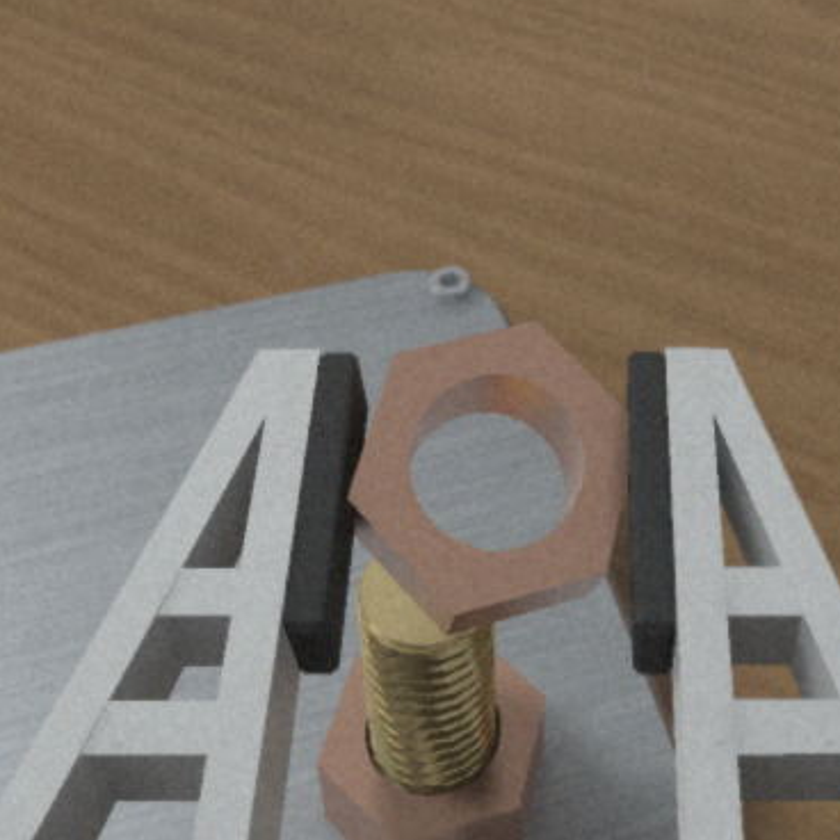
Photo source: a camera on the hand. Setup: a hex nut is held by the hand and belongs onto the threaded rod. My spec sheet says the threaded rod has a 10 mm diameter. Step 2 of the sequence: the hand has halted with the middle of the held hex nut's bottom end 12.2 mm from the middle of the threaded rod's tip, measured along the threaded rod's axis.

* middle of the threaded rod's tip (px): (425, 587)
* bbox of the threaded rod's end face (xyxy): [358, 530, 492, 648]
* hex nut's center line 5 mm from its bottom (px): (492, 474)
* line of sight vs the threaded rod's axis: 34.5°
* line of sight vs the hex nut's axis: 14.0°
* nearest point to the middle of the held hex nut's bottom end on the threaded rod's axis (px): (419, 477)
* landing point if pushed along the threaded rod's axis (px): (487, 602)
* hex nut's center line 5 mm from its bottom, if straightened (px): (484, 443)
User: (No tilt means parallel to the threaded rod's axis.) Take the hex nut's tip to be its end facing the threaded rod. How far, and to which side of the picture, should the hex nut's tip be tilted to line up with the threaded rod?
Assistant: 4.3° to the right
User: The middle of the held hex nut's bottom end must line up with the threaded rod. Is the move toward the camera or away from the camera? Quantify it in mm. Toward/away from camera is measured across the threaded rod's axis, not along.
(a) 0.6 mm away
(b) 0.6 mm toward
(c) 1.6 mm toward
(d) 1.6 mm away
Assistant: d
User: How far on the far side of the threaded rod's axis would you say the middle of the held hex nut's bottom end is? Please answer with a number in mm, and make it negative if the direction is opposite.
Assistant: -1.6
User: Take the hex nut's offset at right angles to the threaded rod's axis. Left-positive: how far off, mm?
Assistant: -4.3 mm
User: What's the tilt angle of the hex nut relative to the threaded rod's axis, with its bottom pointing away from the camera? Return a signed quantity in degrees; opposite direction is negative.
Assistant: 24.8
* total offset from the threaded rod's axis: 4.6 mm
